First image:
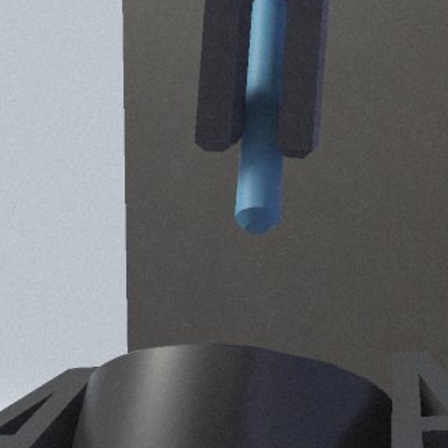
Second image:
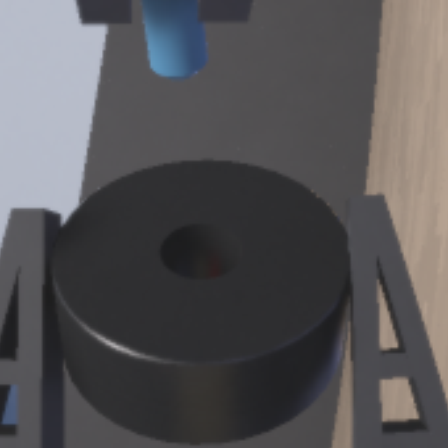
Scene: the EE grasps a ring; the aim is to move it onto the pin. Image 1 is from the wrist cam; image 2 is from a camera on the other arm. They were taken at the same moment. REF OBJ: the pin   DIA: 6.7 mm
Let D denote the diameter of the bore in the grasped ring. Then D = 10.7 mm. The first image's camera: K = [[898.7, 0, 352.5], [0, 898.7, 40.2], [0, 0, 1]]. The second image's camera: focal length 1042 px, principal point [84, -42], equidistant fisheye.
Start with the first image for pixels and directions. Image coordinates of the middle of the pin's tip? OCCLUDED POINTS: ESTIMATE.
[256, 228]

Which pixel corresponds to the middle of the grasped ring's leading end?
[244, 404]

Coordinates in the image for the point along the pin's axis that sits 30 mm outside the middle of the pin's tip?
[243, 439]

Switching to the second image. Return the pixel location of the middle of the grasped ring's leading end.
[201, 250]

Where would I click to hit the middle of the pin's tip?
[180, 72]

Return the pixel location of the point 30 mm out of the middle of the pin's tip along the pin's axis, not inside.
[203, 259]

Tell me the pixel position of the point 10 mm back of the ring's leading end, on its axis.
[202, 304]

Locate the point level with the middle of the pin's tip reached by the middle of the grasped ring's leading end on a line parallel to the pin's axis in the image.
[180, 81]

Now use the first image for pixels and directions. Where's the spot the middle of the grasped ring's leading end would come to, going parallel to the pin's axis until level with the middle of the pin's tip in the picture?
[255, 220]

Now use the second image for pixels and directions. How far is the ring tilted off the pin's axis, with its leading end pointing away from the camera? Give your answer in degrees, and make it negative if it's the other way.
-1

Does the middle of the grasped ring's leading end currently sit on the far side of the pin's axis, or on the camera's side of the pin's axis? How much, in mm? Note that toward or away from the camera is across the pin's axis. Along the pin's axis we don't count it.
2.1 mm to the camera's side
